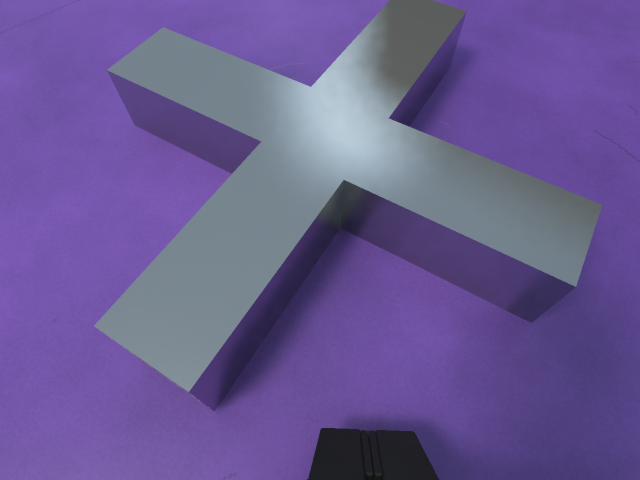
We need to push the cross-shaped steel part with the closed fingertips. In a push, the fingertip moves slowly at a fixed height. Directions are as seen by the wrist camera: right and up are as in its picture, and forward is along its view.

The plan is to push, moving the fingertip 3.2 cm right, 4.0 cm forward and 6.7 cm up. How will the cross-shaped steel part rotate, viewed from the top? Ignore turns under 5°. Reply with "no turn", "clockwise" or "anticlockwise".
anticlockwise
